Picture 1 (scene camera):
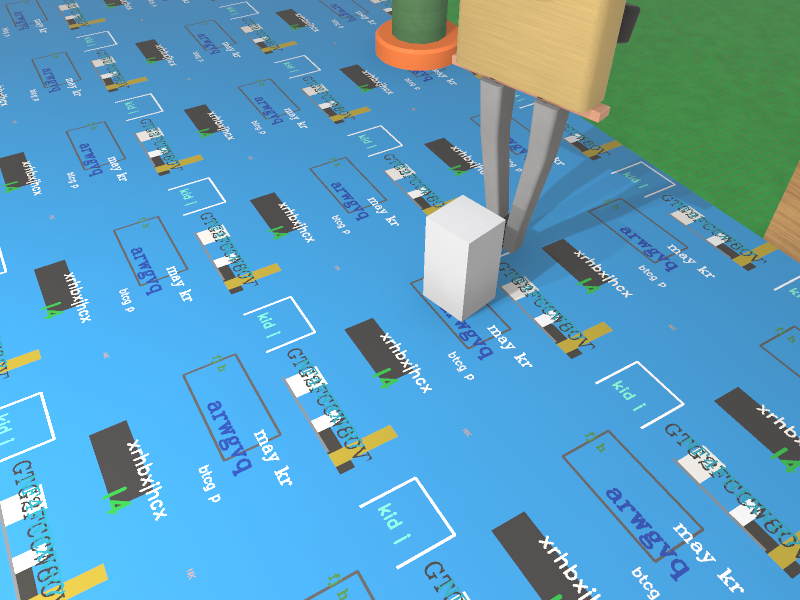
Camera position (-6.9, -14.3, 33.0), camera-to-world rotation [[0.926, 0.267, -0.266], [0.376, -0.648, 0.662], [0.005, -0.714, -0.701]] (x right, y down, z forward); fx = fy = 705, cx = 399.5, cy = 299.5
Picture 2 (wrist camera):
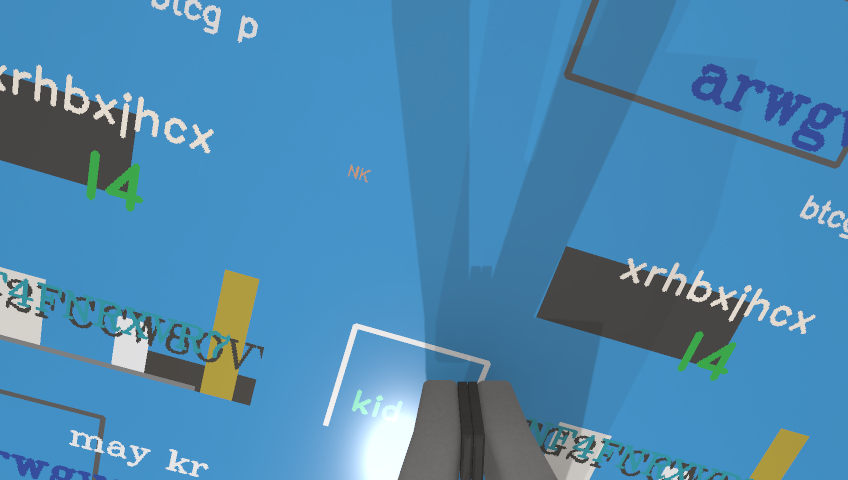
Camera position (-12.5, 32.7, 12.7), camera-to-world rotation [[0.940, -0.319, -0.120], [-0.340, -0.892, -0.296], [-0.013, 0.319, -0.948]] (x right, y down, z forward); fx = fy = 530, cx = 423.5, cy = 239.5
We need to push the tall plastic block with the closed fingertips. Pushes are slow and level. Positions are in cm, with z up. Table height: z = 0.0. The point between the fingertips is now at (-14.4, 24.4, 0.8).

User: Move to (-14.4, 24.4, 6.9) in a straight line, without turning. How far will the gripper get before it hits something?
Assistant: All the way
